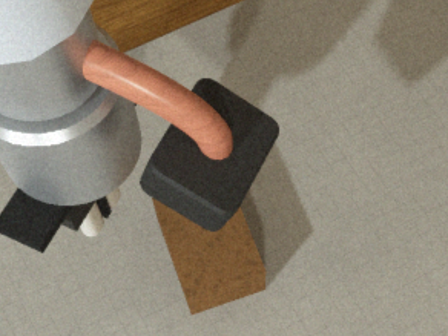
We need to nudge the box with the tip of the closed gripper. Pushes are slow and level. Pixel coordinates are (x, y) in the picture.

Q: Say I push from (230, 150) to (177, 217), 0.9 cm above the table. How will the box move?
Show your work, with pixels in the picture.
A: In the picture, it goes mostly down.
The center of mass is at (209, 244).
The push's line passes left of the center of mass.
Pushing down, left of the center of mass, turns it counterclockwise.
Answer: It slides, and turns counterclockwise by about 30° (seen from above).
